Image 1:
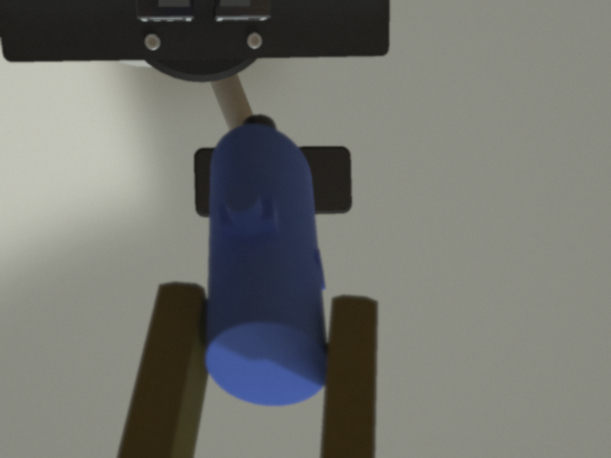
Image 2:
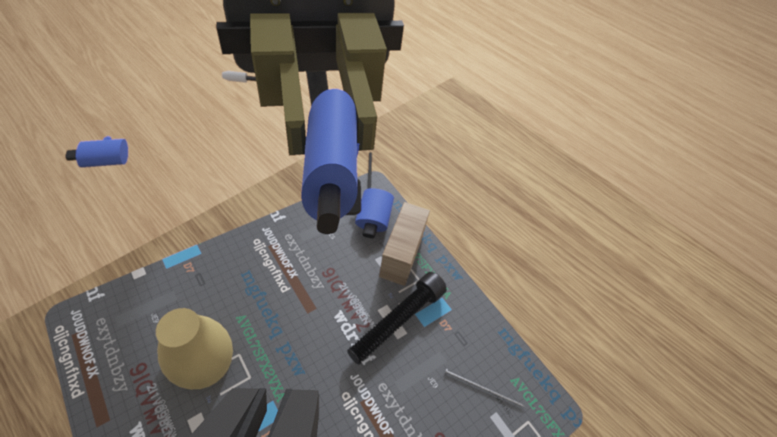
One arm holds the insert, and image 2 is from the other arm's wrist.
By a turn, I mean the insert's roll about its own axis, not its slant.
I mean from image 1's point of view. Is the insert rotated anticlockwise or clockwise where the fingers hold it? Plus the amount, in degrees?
Anticlockwise, 8 deg
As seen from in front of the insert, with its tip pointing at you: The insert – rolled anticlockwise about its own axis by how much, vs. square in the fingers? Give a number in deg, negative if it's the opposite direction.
-8
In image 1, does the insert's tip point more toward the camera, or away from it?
Away
